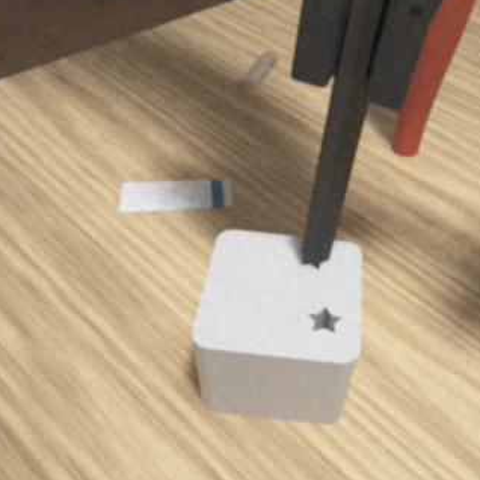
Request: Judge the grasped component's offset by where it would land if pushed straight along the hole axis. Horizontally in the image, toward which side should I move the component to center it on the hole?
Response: The right.
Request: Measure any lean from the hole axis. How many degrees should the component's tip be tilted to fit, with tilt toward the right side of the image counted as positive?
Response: 4°
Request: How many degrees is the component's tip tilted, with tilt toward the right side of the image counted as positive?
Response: -4°
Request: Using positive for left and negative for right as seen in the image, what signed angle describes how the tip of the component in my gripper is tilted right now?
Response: 4°
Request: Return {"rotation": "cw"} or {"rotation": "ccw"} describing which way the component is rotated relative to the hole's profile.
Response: {"rotation": "cw"}
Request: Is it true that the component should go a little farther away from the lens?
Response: No
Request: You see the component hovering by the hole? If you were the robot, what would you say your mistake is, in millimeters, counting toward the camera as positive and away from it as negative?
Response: -25.5 mm
